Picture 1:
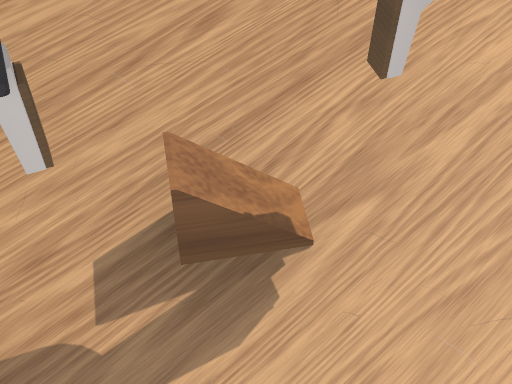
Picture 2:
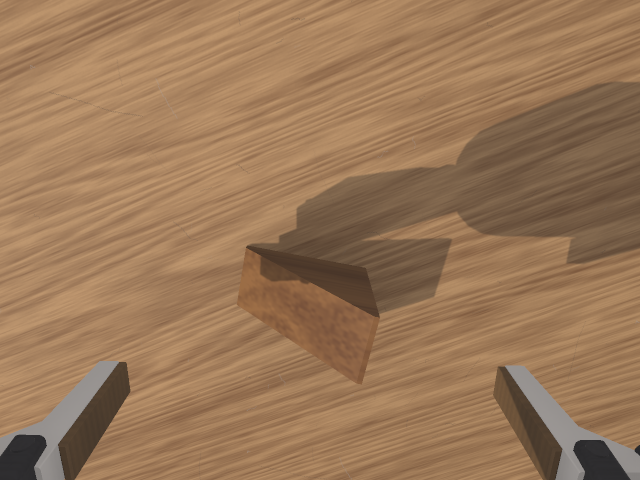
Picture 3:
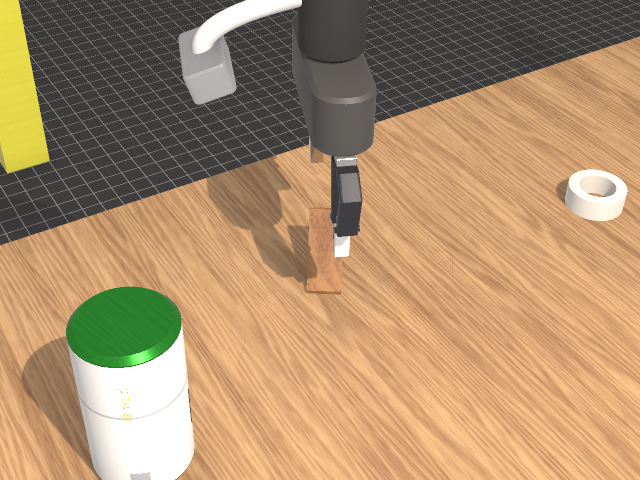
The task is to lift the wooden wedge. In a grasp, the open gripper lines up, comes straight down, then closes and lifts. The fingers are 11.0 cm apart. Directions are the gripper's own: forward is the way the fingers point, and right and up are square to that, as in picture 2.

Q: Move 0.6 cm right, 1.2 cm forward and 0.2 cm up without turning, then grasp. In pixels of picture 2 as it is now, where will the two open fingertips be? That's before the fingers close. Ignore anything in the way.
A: [162, 349] and [498, 353]

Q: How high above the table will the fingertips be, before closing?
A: 5.2 cm

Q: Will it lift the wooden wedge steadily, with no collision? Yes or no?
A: No

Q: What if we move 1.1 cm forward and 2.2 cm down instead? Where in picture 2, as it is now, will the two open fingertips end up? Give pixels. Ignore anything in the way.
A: [149, 412] and [473, 416]

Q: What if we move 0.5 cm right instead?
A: [145, 376] and [511, 380]

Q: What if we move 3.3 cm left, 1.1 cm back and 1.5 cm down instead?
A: [4, 442] and [388, 445]

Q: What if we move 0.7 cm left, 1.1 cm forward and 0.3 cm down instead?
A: [121, 362] and [458, 365]

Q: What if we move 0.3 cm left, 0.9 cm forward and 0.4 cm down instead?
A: [131, 371] and [472, 374]

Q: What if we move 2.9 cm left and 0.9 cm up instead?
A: [26, 349] and [401, 353]

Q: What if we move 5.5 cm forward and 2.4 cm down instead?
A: [187, 347] and [438, 350]
